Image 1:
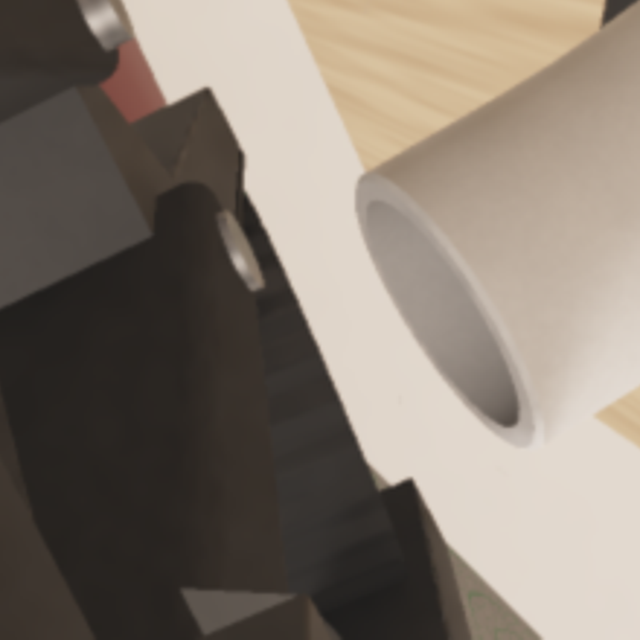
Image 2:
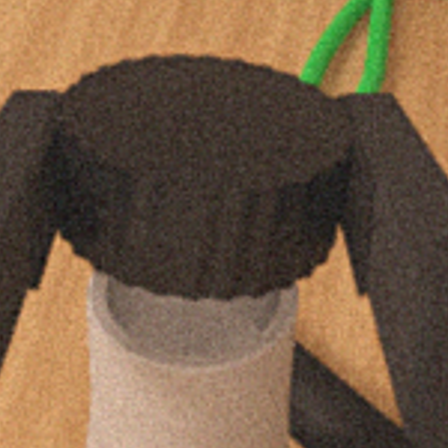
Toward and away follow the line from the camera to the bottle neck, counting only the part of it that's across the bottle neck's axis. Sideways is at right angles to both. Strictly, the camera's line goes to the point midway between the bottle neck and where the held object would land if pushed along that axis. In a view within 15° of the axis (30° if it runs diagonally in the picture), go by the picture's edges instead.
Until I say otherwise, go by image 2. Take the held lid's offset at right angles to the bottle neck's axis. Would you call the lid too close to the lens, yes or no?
No
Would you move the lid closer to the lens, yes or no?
Yes
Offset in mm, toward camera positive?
-1.2 mm
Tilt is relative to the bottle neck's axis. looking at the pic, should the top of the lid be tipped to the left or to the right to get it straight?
left
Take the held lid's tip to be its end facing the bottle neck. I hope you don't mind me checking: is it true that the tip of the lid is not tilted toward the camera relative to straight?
No
